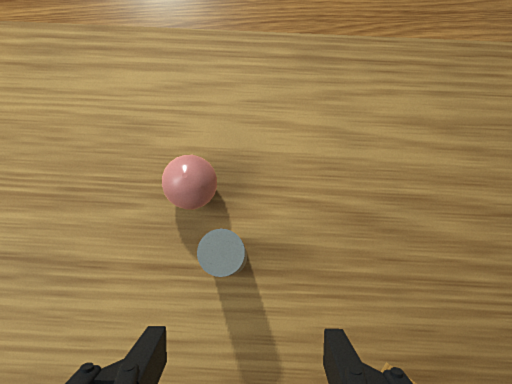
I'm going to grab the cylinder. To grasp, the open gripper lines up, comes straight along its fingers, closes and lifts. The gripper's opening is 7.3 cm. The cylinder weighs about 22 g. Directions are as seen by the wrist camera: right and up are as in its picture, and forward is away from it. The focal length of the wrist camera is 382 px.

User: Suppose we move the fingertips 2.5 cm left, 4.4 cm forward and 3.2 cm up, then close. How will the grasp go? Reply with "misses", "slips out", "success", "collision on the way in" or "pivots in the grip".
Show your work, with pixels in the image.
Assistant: Open fingertips: (141, 258) and (267, 260)
Their height above the table: 2.8 cm
Way in: clear.
The fingers overlap it by 2.4 cm from their tips.
Width at the pads: 2.4 cm
Once gripped, the pads press on it head-on.
Weight: about 22 g
Center of mass: (224, 254)
The pads can hold that.
Answer: success

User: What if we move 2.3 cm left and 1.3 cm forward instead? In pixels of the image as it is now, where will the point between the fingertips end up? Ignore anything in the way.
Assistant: (198, 335)

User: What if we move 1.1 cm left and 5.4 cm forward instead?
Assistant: (229, 309)

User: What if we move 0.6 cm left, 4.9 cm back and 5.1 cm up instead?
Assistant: (224, 252)

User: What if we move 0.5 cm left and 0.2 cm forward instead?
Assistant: (235, 343)
